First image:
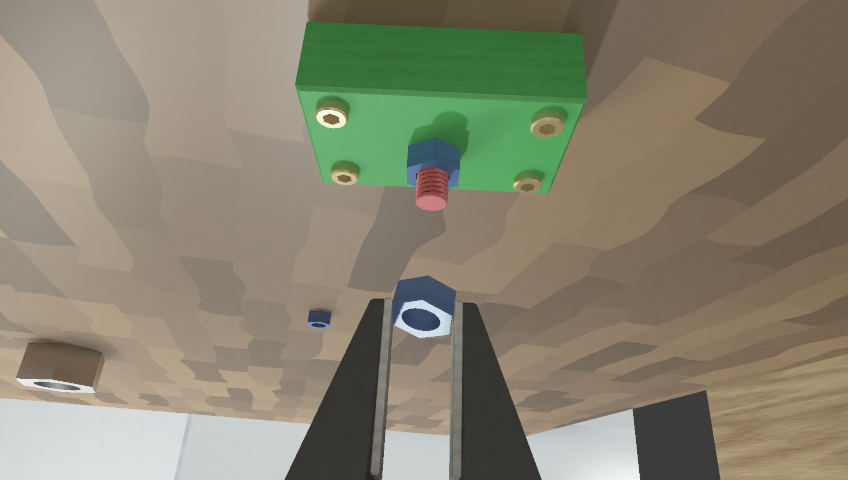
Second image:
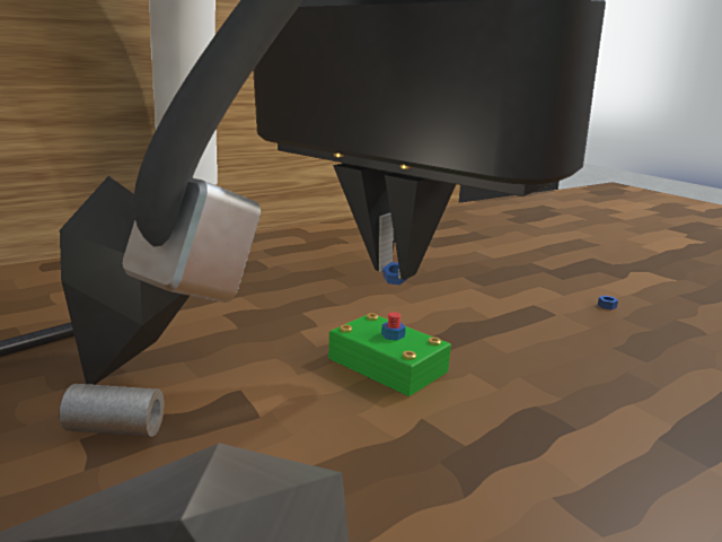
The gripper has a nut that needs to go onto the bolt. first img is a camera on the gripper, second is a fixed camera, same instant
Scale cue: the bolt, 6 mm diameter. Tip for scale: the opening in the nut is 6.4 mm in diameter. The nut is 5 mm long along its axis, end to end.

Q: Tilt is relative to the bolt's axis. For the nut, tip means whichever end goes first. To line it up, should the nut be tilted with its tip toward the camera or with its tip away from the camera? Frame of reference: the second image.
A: Tilt it 17° with its tip toward the camera.
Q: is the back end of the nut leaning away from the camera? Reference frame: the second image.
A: no
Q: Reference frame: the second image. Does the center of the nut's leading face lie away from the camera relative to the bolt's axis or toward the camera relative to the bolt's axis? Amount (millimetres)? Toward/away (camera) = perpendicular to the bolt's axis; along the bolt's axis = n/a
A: Toward, 0.9 mm
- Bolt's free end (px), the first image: (431, 203)
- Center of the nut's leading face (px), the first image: (426, 294)
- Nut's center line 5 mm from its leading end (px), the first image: (420, 319)
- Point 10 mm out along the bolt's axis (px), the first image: (428, 254)
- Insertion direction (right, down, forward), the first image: [0.05, -0.90, 0.43]
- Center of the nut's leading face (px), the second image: (395, 278)
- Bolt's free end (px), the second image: (394, 314)
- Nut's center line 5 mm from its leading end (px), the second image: (395, 269)
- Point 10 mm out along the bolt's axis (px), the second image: (395, 294)
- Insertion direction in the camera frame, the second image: [-0.04, 0.94, 0.34]
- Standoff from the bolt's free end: 17.8 mm
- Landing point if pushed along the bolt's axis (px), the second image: (393, 315)
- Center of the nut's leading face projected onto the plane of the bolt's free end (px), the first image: (431, 200)
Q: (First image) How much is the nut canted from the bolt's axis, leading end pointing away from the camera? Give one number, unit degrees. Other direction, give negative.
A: +15
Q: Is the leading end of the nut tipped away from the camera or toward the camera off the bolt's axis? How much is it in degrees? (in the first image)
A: Away, 15°
